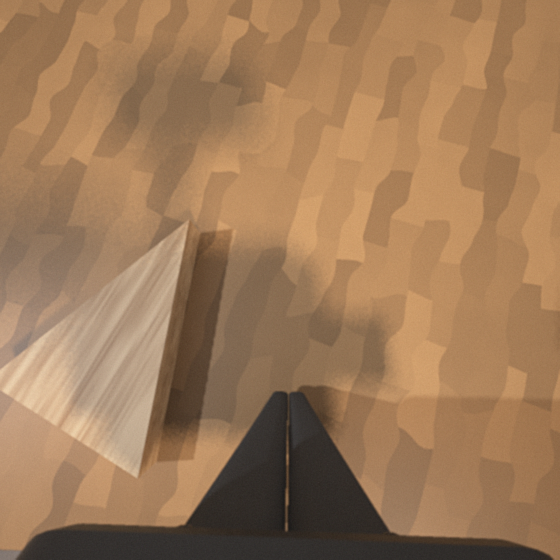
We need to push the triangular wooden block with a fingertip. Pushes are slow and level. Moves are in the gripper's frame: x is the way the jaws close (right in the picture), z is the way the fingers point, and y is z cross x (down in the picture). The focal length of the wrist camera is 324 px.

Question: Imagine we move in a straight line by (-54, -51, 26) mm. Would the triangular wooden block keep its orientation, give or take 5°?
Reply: No
